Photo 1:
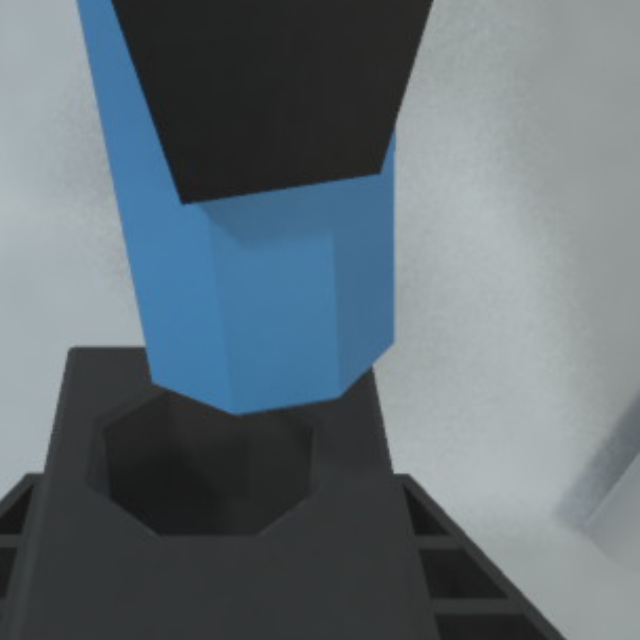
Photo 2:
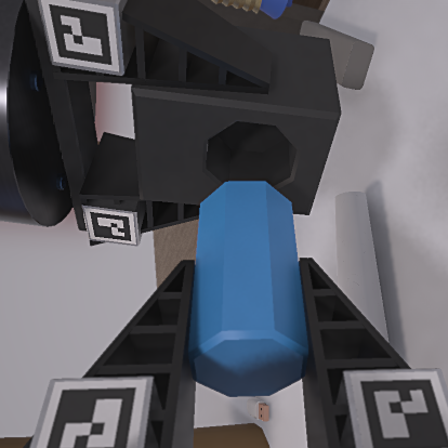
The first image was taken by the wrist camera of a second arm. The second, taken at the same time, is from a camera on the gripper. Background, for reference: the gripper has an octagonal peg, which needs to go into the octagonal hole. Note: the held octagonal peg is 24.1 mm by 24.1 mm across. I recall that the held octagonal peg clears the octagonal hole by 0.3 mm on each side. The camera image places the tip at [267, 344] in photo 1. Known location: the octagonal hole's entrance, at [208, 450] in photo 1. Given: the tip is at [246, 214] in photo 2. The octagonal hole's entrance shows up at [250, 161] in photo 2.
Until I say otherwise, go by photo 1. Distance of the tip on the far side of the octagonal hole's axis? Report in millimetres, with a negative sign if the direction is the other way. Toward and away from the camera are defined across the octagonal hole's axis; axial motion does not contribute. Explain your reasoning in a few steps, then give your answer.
Photo 1: tip at [267, 344], octagonal hole at [208, 450]
Photo 2: tip at [246, 214], octagonal hole at [250, 161]
Let g be the gap along the axis, d the offset away from photo 1's camera, and s the offset to the right in photo 1
s ≈ 6.1 mm
In photo 1 it looks 10.8 mm out along the axis: 0.75 g + 0.66 d - 0.02 s = 10.8
In photo 2 it looks -1.0 mm across the axis (right is positive): 0.99 d - 0.13 s = -1.0
Solving: g = 14.7 mm, d = -0.2 mm
So: -0.2
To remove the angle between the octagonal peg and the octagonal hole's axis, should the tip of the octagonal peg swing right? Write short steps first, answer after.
Tip at [267, 344]
10 mm back along its center line: [258, 258]
If it were straight, that would be at [270, 258]
The difference has a component of 12.3 px left
At about 10.42 px/mm, that's 12.3 / 10.42 = 1.2 mm
Its tail end leans asin(1.2 / 10) = 7° that way, so its tip points right
So: No
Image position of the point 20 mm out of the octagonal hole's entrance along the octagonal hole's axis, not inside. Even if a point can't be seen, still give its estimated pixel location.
[207, 297]
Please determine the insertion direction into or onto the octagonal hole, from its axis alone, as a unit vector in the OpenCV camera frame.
[-0.02, 0.74, 0.67]
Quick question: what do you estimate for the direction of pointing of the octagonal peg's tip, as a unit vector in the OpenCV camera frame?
[0.10, 0.75, 0.66]
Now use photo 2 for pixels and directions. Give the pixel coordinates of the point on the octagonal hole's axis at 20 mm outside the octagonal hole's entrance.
[249, 213]
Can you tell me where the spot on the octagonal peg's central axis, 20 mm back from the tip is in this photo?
[247, 267]
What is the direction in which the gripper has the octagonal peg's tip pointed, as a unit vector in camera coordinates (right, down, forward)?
[-0.04, -0.72, 0.69]
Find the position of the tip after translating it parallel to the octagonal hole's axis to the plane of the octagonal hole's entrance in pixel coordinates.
[247, 177]
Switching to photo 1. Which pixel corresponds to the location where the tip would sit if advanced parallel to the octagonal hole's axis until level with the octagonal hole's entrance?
[262, 452]
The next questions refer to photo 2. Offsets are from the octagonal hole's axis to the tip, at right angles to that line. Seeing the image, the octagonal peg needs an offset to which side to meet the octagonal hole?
The right
